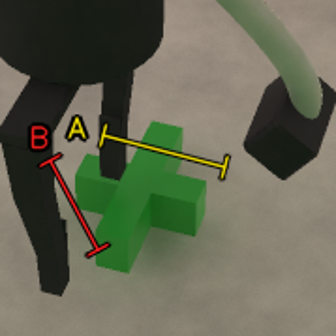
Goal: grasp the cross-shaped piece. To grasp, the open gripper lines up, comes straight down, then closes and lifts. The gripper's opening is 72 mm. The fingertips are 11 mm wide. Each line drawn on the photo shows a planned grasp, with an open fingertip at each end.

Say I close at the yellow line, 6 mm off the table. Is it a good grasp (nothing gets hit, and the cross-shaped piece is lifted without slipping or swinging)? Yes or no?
Yes
